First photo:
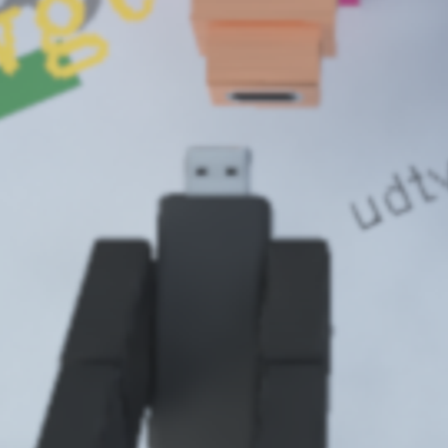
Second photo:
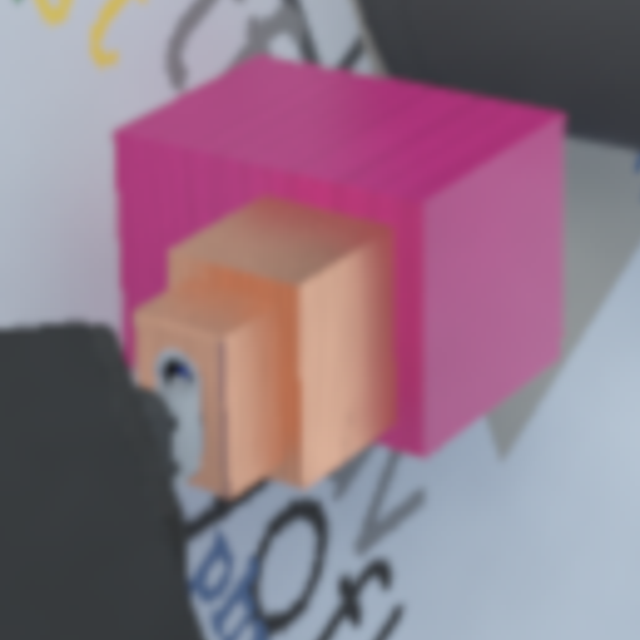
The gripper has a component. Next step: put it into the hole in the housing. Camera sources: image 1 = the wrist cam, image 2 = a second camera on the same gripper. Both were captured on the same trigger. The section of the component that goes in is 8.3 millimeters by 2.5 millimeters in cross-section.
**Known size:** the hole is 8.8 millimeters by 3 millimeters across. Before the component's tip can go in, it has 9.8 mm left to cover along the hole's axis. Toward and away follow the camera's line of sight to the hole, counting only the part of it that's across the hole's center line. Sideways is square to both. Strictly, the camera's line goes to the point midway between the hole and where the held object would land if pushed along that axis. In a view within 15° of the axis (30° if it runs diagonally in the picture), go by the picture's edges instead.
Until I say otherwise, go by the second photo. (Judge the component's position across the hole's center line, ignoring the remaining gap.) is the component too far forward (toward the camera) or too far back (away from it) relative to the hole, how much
too far forward, 9.2 mm

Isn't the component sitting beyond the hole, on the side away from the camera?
No
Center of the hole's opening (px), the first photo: (264, 96)
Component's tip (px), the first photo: (218, 148)
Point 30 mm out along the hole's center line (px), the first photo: (258, 321)
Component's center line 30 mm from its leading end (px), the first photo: (208, 385)
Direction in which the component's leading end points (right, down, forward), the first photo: [0.02, -0.97, 0.23]
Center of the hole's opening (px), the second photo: (179, 406)
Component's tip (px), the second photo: (186, 425)
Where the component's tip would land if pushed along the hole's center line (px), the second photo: (259, 377)
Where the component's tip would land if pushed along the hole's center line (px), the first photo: (220, 75)

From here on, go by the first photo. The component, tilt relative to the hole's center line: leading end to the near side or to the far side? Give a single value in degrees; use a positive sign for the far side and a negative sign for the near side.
0
